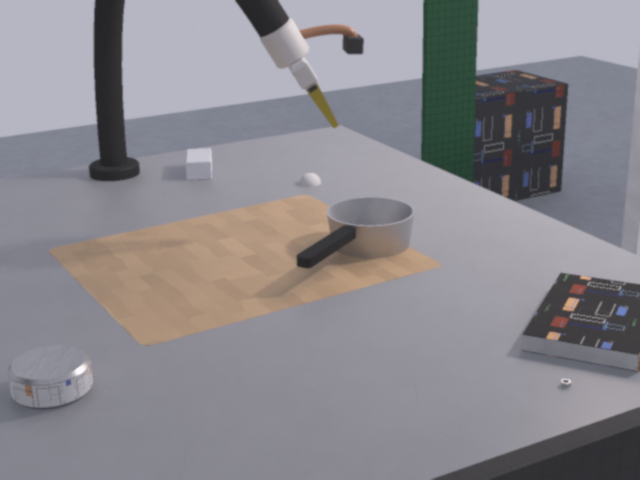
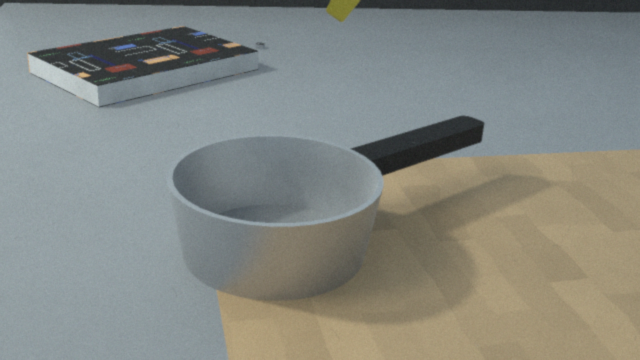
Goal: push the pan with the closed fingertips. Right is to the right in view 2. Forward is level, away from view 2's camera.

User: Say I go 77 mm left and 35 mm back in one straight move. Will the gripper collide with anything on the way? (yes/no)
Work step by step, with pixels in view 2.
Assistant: Path of the gripper's tip: (336, 13) to (147, 23)
Height above the table: 163 mm to 163 mm
Nothing is in the way.
Answer: no
